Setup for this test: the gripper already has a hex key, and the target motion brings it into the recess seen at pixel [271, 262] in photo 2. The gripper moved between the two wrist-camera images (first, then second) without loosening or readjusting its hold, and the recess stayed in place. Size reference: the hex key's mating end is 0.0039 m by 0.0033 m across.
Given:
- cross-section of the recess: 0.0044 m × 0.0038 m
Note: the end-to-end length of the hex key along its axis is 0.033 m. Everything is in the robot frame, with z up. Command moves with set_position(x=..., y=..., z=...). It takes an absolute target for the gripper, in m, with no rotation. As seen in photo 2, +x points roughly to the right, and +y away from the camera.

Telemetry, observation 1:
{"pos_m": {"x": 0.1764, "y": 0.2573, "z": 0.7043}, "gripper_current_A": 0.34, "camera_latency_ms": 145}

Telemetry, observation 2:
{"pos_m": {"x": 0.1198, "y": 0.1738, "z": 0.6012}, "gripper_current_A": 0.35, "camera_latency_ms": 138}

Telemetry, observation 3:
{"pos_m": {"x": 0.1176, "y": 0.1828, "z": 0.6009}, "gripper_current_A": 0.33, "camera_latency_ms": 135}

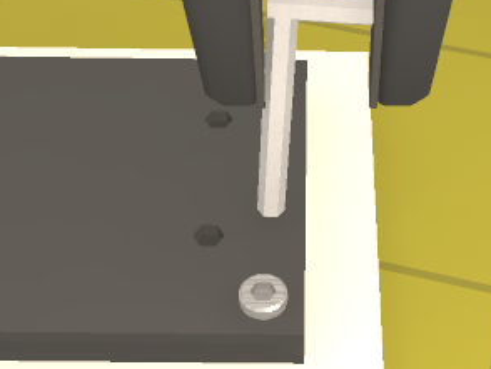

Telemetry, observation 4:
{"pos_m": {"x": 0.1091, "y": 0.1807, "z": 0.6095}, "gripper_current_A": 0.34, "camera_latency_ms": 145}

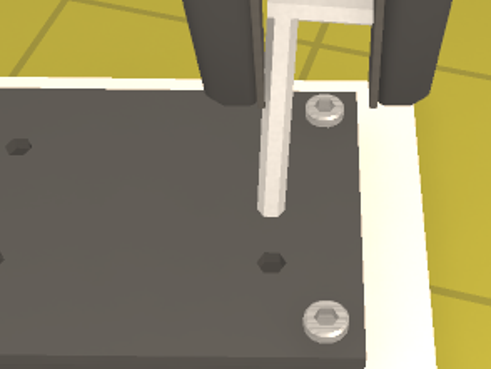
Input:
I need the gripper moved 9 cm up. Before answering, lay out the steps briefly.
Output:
Now at {"x": 0.1091, "y": 0.1807, "z": 0.6095}
Move by {"x": 0.0000, "y": 0.0000, "z": 0.0900}
x: 0.1091 + 0.0000 = 0.1091
y: 0.1807 + 0.0000 = 0.1807
z: 0.6095 + 0.0900 = 0.6995
Final answer: set_position(x=0.1091, y=0.1807, z=0.6995)
